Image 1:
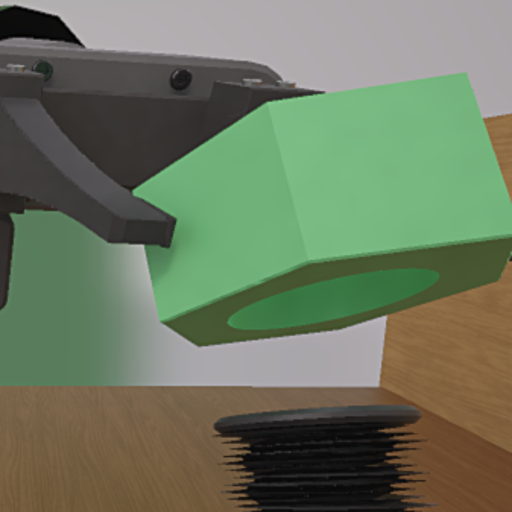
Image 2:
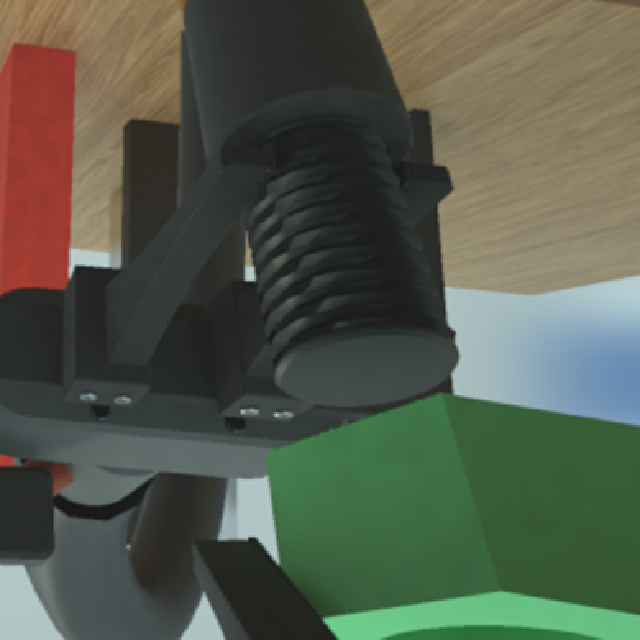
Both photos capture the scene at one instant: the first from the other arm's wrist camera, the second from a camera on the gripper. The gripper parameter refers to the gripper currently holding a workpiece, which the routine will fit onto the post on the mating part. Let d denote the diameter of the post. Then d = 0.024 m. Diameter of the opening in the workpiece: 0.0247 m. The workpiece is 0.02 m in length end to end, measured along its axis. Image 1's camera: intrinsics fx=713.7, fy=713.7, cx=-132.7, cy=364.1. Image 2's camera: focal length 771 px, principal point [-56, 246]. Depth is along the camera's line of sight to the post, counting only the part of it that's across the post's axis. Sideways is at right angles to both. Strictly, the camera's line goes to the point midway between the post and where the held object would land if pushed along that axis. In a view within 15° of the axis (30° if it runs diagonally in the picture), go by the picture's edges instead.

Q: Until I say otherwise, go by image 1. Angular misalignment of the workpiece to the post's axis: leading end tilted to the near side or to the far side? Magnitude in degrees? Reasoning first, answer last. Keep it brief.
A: Leading end at [326, 302]
20 mm back along its center line: [291, 170]
If it were straight, that would be at [307, 164]
The difference has a component of 1.4 px to the far side
At about 2.48 px/mm, that's 1.4 / 2.48 = 0.6 mm
Its tail end leans asin(0.6 / 20) = 2° that way, so its leading end points to the near side
Answer: Near side, 2°
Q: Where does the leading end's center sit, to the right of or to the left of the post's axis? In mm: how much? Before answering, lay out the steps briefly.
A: Leading end at [326, 302], post at [310, 414]
Gap along the axis ≈ 15.2 mm
Pushed straight on, it lands at [342, 413]
Its miss has a component of 31.8 px right
Scale that way ≈ 8.97 px/mm
Offset = 31.8 / 8.97 = 3.5 mm
Answer: Right, 3.5 mm
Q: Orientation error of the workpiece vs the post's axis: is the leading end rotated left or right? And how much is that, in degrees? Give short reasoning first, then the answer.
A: Leading end at [326, 302]
20 mm back along its center line: [291, 170]
If it were straight, that would be at [307, 164]
The difference has a component of 16.6 px left
At about 8.38 px/mm, that's 16.6 / 8.38 = 2.0 mm
Its tail end leans asin(2.0 / 20) = 6° that way, so its leading end points right
Answer: Right, 6°
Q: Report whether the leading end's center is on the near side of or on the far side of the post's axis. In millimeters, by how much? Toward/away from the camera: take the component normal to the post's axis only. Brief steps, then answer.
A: Image 1: leading end at [326, 302], post at [310, 414]
Image 2: leading end at [442, 480], post at [365, 374]
Let g be the gap along the axis, d the offset away from image 1's camera, and s the offset to the right in image 1
s ≈ 3.5 mm
In image 1 it looks 14.9 mm out along the axis: 1.0 g - 0.06 d = 14.9
In image 2 it looks 5.3 mm across the axis (right is positive): 0.86 d + 0.51 s = 5.3
Solving: g = 15.1 mm, d = 4.1 mm
Answer: Far side, 4.1 mm
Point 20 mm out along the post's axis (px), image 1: [290, 266]
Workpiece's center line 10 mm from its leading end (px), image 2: [465, 562]
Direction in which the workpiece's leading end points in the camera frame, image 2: [0.15, -0.76, 0.64]
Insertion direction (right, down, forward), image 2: [0.07, -0.81, 0.58]
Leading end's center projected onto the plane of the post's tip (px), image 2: [408, 370]
